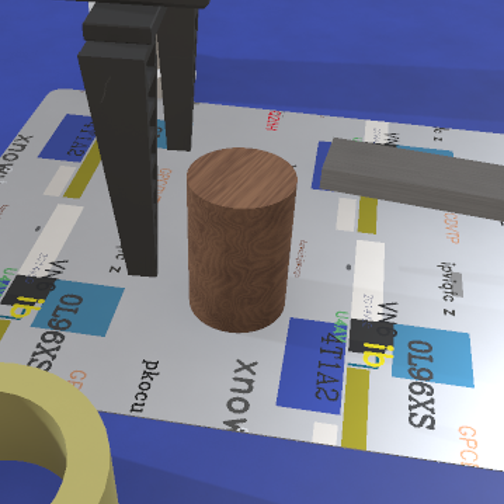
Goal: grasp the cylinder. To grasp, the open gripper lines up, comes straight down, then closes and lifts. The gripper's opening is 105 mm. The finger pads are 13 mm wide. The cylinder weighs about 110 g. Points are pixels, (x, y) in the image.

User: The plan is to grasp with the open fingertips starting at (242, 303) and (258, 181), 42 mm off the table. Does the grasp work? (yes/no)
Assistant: yes
